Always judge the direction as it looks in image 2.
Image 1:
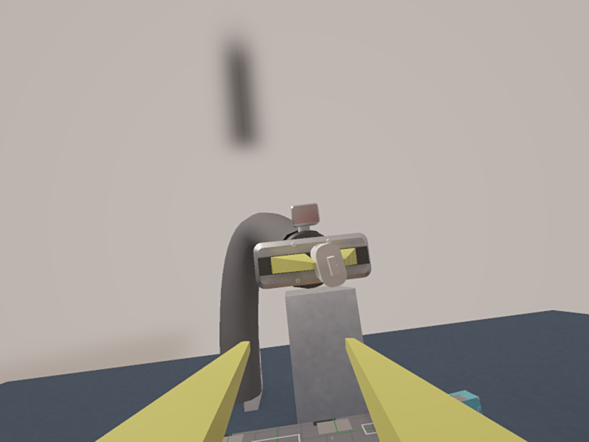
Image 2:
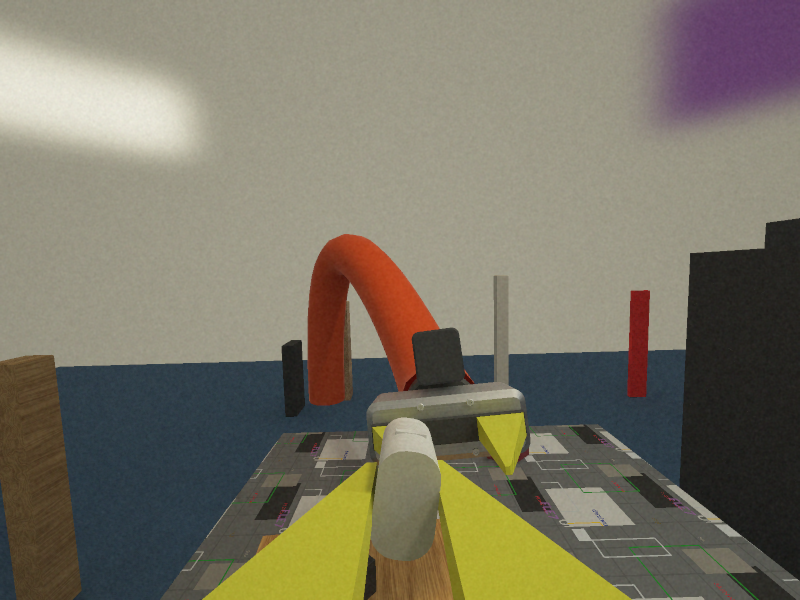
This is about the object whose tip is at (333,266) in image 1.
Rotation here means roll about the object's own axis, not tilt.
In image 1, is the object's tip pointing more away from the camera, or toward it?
Toward
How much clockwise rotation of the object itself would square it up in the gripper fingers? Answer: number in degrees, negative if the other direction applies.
-9
